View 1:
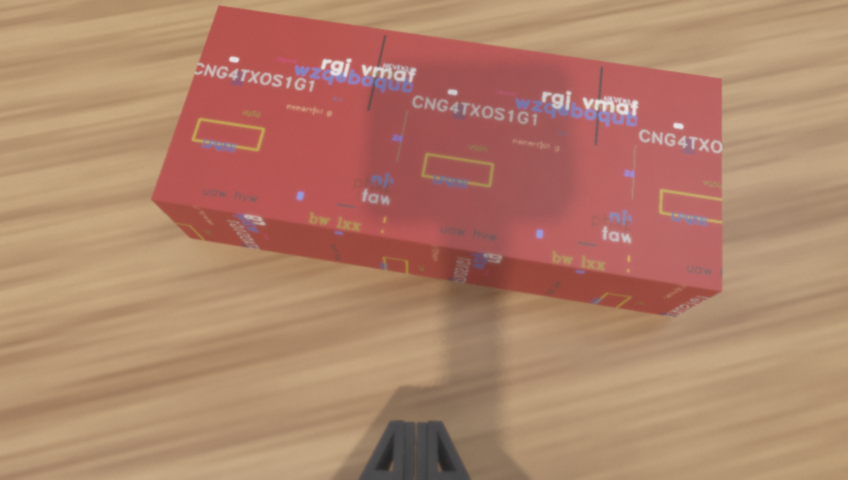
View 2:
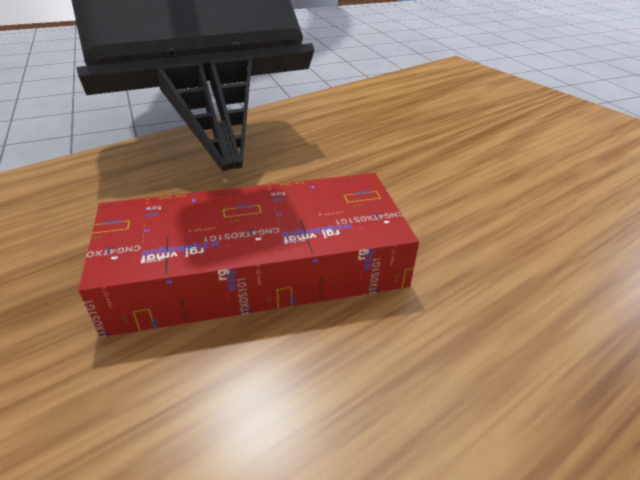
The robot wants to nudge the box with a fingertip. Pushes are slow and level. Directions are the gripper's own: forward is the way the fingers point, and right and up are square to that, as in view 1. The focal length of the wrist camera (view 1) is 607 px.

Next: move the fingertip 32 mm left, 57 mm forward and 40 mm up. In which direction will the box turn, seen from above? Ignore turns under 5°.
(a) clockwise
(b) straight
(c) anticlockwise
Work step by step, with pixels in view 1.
The push goes from (415, 432) to (290, 135).
In view 1, it goes mostly up.
The center of mass is at (446, 161). Projected to the push's height, it's at (447, 157).
The push's line passes left of the center of mass.
Pushing up, left of the center of mass, turns it clockwise.
Answer: a

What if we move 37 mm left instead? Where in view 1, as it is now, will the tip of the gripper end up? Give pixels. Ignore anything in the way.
(237, 430)

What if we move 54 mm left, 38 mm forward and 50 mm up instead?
(167, 128)

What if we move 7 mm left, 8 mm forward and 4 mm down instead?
(385, 413)
